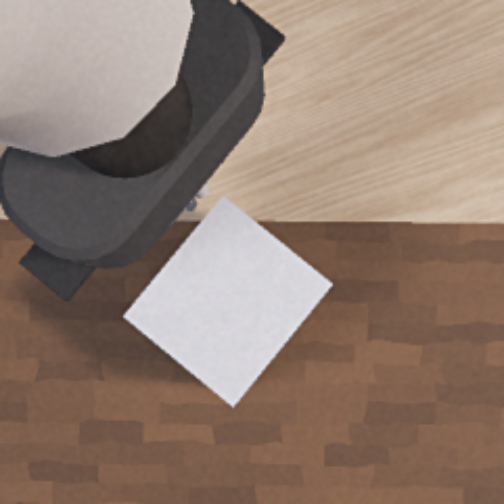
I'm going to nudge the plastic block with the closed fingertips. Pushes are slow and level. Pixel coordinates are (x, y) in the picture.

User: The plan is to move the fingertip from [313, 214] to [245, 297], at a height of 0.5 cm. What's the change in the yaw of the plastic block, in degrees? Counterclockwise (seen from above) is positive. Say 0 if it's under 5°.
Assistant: 0
